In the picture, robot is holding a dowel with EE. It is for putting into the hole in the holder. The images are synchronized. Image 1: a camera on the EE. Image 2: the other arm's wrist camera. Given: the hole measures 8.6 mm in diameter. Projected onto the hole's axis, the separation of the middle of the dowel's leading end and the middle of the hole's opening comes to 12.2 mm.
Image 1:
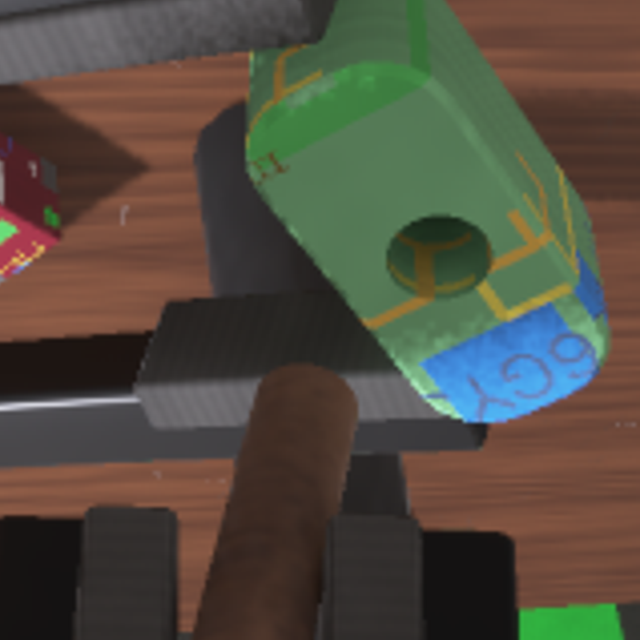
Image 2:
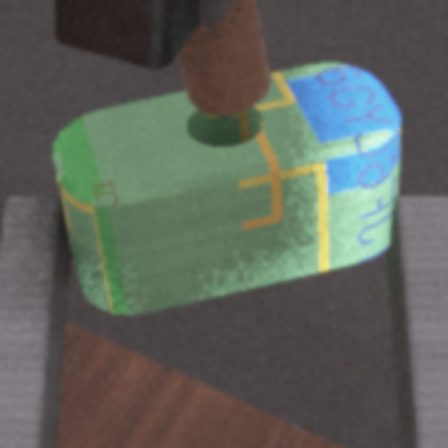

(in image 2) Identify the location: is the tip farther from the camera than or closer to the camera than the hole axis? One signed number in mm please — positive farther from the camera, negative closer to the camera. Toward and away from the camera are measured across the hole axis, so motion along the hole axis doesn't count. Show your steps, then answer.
Image 2: tip at [229, 91], hole at [225, 123]
Image 1: tip at [307, 401], hole at [439, 258]
Let g be the gap along the axis, d the offset away from image 2's camera, and s the offset to the right in image 2
s ≈ 0.8 mm
In image 2 it looks 3.1 mm out along the axis: 0.81 g + 0.59 d = 3.1
In image 1 it looks -11.0 mm across the axis (right is positive): 0.97 d + 0.25 s = -11.0
Solving: g = 12.2 mm, d = -11.5 mm
Answer: -11.5
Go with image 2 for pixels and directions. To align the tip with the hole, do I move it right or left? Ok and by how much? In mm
0.8 mm left
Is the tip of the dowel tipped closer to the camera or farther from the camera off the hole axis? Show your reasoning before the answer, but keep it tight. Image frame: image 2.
Tip at [229, 91]
10 mm back along its center line: [211, 9]
If it were straight, that would be at [222, 1]
The difference has a component of 6.0 px closer to the camera
At about 5.53 px/mm, that's 6.0 / 5.53 = 1.1 mm
Its tail end leans asin(1.1 / 10) = 6° that way, so its tip points farther from the camera
Answer: Farther
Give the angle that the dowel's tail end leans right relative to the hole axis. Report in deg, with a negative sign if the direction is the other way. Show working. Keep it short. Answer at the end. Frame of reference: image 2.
Tip at [229, 91]
10 mm back along its center line: [211, 9]
If it were straight, that would be at [222, 1]
The difference has a component of 11.2 px left
At about 11.0 px/mm, that's 11.2 / 11.0 = 1.0 mm
Its tail end leans asin(1.0 / 10) = 6° that way, so its tip points right
Answer: -6
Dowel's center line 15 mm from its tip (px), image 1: [278, 527]
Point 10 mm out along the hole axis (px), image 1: [445, 336]
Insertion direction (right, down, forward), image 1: [0.02, -0.76, 0.65]
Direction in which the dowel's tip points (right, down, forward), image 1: [0.16, -0.71, 0.68]
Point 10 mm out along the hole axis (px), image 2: [218, 46]
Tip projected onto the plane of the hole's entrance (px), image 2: [238, 188]
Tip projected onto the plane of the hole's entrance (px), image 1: [307, 303]
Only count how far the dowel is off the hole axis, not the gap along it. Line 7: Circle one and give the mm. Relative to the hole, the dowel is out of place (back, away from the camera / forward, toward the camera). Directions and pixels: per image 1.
Back, away from the camera, 4.2 mm
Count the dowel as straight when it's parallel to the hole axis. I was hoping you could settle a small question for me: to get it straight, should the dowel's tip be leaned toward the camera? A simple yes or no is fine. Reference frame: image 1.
Yes
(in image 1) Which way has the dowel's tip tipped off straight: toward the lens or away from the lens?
Away from the lens, by 4°.
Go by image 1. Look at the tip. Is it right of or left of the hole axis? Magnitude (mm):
10.8 mm left
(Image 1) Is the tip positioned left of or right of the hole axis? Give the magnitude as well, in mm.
10.8 mm left
